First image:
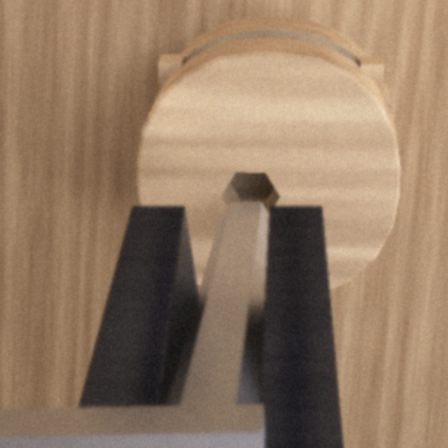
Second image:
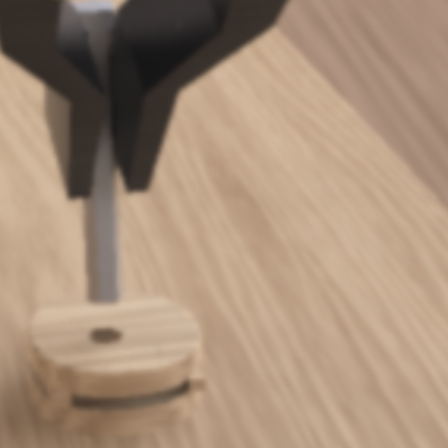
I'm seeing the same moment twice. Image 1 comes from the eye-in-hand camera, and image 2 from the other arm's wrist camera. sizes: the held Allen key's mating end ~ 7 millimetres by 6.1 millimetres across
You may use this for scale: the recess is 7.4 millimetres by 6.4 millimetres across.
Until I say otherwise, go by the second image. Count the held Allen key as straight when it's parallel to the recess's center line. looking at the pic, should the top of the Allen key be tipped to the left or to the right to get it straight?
right
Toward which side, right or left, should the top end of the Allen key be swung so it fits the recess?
right
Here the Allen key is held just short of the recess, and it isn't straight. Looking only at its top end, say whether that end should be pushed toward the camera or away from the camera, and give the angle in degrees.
Toward the camera, 15°
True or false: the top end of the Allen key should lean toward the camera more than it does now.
True
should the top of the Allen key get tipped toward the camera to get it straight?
yes
